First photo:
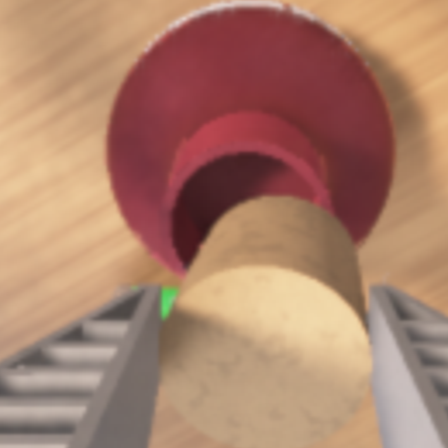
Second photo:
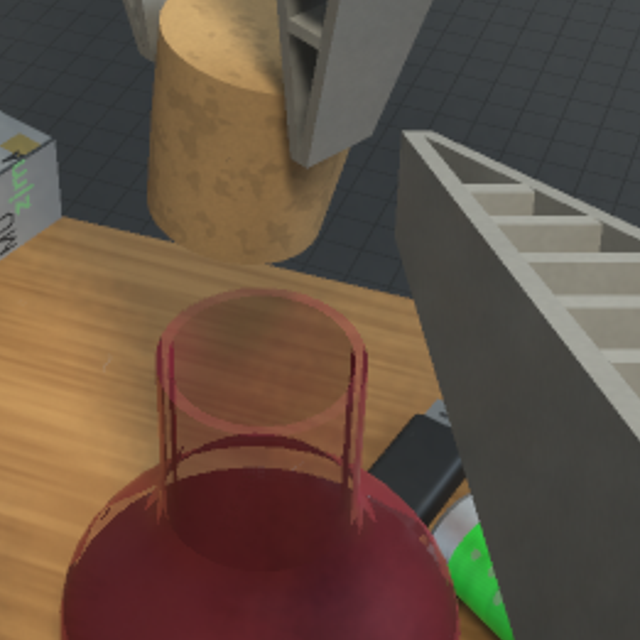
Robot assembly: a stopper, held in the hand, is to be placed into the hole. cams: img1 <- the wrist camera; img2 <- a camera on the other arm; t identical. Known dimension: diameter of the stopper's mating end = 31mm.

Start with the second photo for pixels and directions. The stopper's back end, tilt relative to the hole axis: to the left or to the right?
Right
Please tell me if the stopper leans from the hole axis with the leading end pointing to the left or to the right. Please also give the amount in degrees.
9.4 degrees left
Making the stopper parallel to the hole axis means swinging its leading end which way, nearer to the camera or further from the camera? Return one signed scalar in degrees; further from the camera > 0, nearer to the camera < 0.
0.9
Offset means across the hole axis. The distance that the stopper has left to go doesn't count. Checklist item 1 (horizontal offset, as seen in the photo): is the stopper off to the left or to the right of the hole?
Left
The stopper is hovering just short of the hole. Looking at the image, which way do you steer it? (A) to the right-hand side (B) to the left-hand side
A
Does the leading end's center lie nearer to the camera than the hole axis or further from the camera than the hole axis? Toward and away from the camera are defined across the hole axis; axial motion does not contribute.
Further
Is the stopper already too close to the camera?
No
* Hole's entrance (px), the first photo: (246, 227)
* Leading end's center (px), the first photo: (280, 268)
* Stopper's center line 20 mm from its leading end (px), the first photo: (270, 323)
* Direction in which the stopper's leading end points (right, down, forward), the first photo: [0.08, -0.48, 0.88]
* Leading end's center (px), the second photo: (234, 207)
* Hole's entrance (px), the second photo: (261, 357)
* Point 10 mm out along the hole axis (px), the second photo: (261, 313)
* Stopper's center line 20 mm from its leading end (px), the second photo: (255, 104)
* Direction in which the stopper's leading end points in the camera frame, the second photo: [-0.13, 0.80, 0.59]
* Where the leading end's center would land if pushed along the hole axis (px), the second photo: (234, 338)
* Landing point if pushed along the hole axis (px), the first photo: (278, 225)
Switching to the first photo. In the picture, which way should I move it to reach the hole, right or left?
left
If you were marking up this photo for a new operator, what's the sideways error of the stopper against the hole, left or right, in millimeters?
Right, 7 mm
